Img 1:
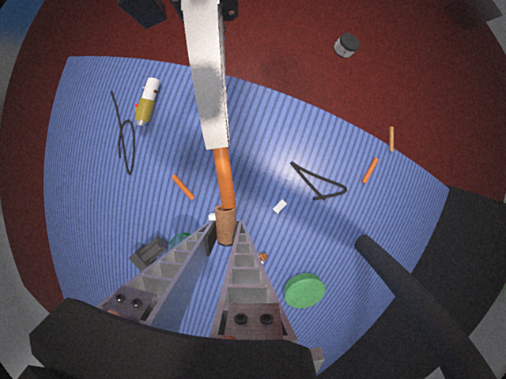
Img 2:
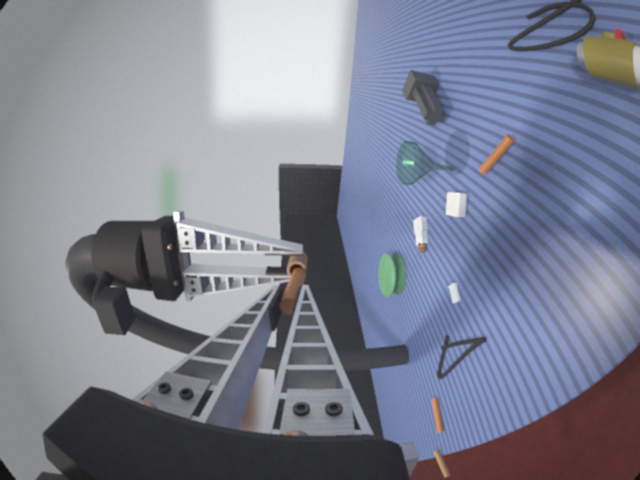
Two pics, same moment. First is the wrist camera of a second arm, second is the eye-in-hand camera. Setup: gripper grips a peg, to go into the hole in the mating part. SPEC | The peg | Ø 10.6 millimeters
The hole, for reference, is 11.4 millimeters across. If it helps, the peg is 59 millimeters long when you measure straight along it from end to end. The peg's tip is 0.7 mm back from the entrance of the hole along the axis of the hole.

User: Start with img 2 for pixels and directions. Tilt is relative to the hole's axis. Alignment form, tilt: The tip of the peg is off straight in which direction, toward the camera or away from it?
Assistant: The tip is off straight by 6° away from the camera.
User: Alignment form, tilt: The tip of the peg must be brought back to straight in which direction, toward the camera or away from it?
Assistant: The tip must be brought back 6° toward the camera.
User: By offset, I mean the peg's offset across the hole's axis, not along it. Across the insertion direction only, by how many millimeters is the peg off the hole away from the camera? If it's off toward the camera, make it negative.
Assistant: +3 mm
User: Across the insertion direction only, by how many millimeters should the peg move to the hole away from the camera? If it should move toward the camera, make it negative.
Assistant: -3 mm
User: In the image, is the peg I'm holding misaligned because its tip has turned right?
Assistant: Yes
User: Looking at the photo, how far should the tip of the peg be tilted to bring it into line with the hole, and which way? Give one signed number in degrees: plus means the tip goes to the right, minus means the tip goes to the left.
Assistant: -4°
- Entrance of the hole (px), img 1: [225, 207]
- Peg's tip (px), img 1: [229, 206]
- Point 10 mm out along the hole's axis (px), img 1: [224, 195]
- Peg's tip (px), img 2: [299, 274]
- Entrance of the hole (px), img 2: [296, 270]
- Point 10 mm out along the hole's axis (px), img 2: [295, 276]
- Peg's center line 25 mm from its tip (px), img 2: [295, 285]
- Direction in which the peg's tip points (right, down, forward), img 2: [0.01, -0.17, 0.99]
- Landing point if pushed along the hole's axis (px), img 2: [299, 273]
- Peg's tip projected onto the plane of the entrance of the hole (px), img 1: [229, 206]
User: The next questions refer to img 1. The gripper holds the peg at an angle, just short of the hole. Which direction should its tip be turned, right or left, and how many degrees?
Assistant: Left, 7 degrees
